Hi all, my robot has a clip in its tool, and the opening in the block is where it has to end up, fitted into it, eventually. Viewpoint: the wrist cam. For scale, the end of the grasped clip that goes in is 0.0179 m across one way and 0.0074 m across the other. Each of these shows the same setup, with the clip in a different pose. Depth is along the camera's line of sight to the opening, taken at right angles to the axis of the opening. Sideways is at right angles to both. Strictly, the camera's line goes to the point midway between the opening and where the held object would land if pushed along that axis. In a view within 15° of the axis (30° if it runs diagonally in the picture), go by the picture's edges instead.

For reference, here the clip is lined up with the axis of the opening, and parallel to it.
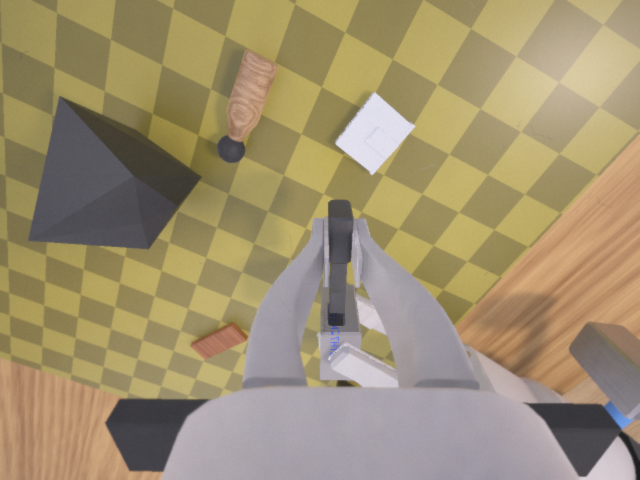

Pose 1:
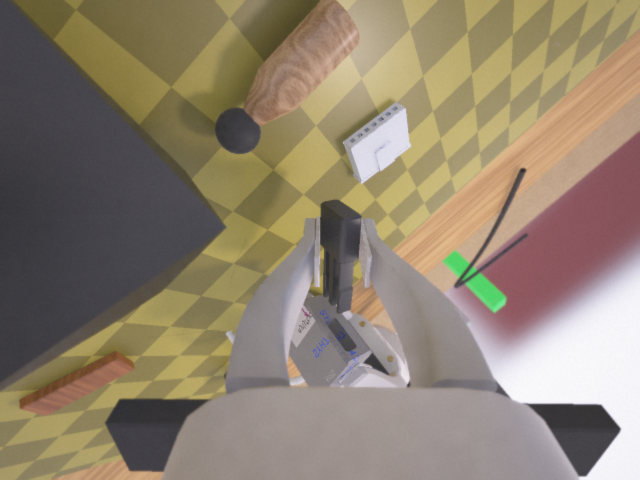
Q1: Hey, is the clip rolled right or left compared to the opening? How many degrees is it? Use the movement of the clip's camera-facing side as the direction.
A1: Left, 13°
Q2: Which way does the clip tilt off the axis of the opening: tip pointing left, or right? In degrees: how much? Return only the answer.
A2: Right, 25°
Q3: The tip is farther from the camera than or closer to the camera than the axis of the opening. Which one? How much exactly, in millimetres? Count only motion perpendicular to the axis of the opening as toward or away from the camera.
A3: Farther, 5.2 mm
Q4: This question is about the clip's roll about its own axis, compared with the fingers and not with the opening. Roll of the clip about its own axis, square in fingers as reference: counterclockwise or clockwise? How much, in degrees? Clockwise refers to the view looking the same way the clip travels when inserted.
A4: Counterclockwise, 27°
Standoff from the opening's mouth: 10.0 mm

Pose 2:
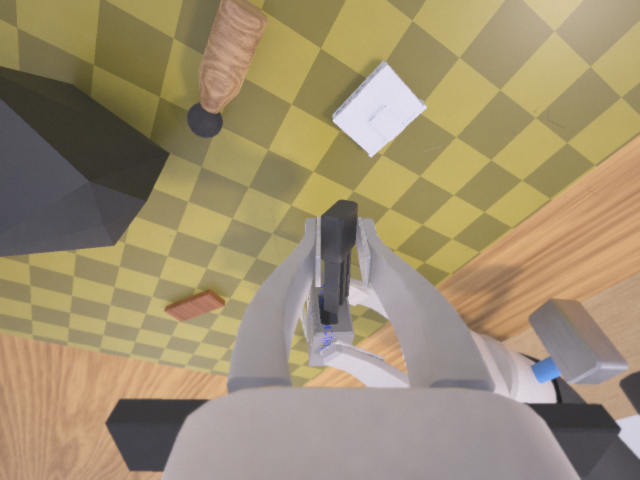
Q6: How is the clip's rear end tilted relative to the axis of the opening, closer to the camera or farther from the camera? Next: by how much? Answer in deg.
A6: Farther, 14°
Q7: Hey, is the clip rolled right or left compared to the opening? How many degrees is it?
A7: Left, 30°
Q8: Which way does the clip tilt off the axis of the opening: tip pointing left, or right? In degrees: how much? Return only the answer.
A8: Right, 8°
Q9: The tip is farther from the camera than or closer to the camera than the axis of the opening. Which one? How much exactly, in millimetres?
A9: Farther, 2.7 mm
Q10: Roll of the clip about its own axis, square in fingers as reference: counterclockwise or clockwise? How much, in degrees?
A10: Clockwise, 24°
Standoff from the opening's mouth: 2.4 mm

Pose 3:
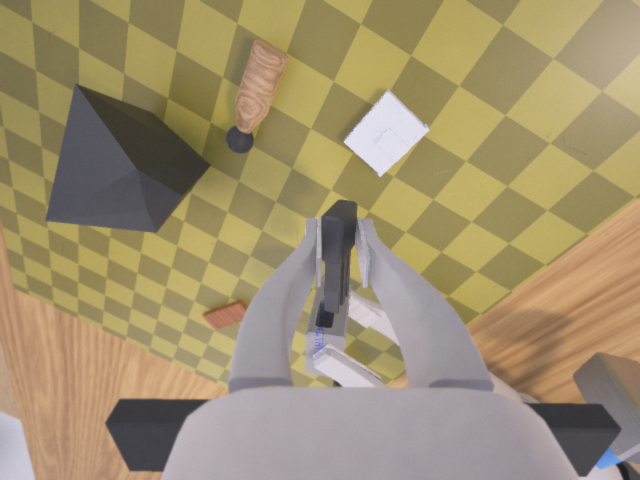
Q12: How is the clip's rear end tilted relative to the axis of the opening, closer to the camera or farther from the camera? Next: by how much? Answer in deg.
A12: Farther, 6°
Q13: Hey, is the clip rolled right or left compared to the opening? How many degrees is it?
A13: Left, 14°
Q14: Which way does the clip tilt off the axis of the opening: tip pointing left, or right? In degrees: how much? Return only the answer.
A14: Right, 2°
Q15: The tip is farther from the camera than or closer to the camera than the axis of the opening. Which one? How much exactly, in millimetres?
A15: Closer, 0.8 mm
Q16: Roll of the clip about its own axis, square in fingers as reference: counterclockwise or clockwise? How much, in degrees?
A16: Clockwise, 22°
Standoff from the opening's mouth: 9.3 mm

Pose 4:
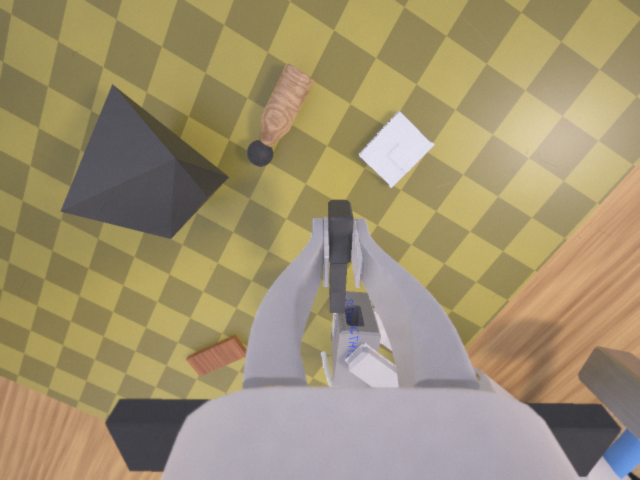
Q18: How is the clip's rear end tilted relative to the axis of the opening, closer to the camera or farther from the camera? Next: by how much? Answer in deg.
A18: Closer, 9°
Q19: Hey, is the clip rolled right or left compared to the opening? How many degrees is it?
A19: 0°
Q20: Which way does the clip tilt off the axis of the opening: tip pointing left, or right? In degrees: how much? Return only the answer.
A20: Right, 3°
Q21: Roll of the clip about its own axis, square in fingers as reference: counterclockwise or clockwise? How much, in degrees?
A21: 0°
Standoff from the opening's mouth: 6.4 mm
